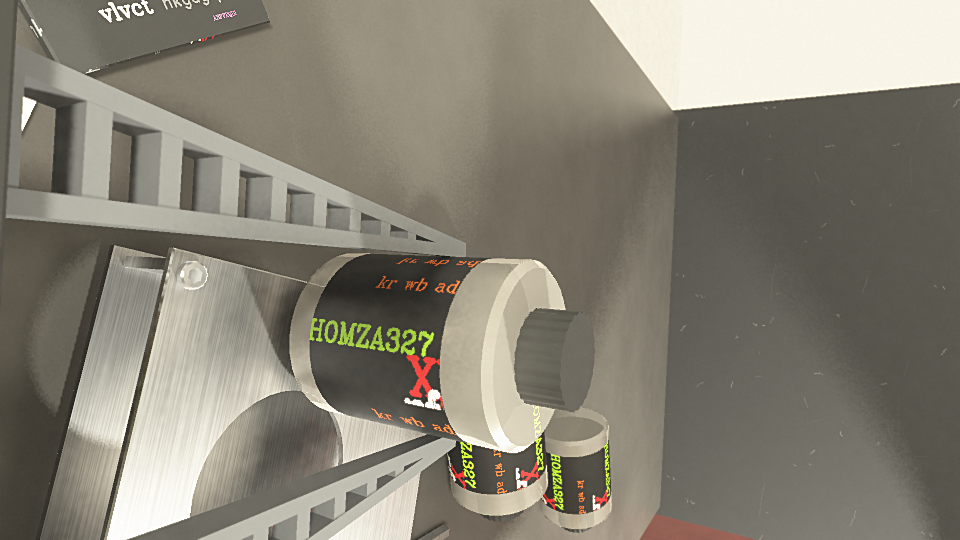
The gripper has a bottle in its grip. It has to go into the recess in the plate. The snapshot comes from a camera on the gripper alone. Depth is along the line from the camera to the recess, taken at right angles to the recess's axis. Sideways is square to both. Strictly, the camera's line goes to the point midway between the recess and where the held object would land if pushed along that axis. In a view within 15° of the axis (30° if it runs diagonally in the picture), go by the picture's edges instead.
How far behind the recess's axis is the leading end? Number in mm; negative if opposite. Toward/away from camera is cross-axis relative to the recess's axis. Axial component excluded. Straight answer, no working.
+7.2
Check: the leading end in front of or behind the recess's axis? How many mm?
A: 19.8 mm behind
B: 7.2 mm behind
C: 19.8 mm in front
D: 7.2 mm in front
B
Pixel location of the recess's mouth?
[277, 483]
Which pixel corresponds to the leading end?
[347, 331]
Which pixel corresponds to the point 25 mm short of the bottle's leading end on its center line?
[409, 339]
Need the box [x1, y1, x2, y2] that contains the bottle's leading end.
[290, 259, 392, 403]
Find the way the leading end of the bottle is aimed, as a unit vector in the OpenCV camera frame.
[-0.87, -0.04, 0.50]
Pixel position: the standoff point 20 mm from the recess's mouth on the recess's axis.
[327, 501]
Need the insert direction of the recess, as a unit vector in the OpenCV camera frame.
[-0.87, -0.04, 0.50]
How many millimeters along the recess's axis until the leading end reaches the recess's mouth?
2.8 mm
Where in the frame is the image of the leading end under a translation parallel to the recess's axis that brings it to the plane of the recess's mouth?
[340, 330]
